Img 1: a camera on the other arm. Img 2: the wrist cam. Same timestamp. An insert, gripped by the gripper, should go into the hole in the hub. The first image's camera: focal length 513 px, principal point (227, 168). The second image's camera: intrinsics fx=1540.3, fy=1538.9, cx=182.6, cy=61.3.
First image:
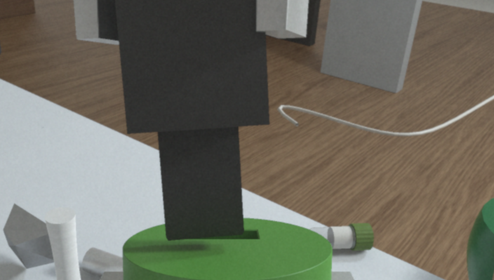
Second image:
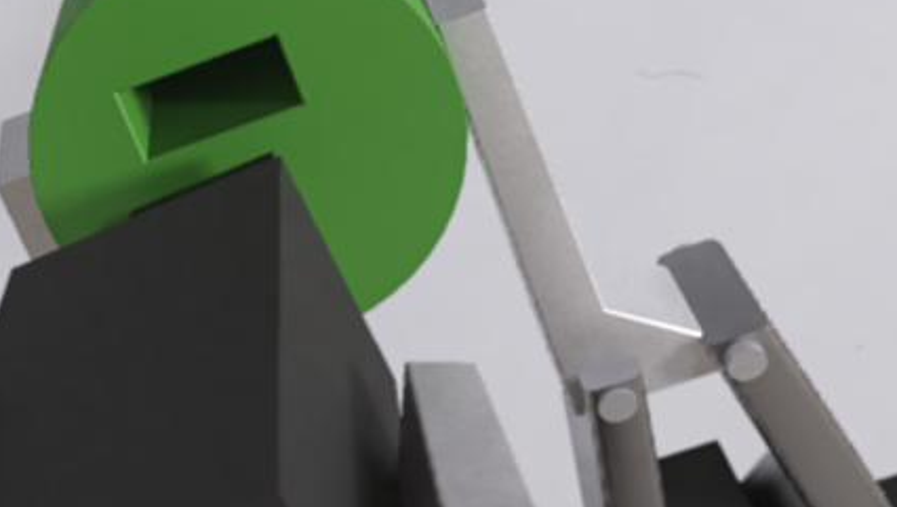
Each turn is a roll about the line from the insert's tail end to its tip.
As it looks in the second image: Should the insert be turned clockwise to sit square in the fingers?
yes
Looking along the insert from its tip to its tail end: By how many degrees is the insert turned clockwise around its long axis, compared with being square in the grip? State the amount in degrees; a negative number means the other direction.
27
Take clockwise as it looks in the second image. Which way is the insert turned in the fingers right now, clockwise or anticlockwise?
anticlockwise
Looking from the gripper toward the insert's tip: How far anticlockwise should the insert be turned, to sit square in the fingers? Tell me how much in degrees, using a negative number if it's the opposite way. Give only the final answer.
-27
